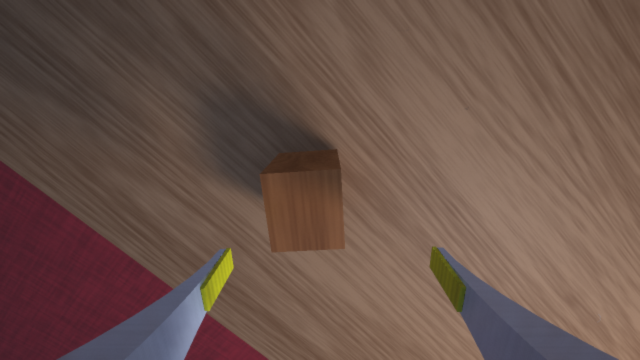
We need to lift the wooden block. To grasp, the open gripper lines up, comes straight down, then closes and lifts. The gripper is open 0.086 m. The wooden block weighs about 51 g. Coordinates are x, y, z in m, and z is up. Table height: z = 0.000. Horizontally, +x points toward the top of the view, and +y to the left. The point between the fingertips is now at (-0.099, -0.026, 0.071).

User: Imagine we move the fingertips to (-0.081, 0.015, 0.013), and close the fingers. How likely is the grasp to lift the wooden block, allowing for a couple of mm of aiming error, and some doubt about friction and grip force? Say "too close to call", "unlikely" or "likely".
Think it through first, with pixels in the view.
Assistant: Open fingertips: (199, 177) and (333, 175)
Their height above the table: 0.013 m
Way in: a finger hits the wooden block at (335, 188).
Answer: unlikely
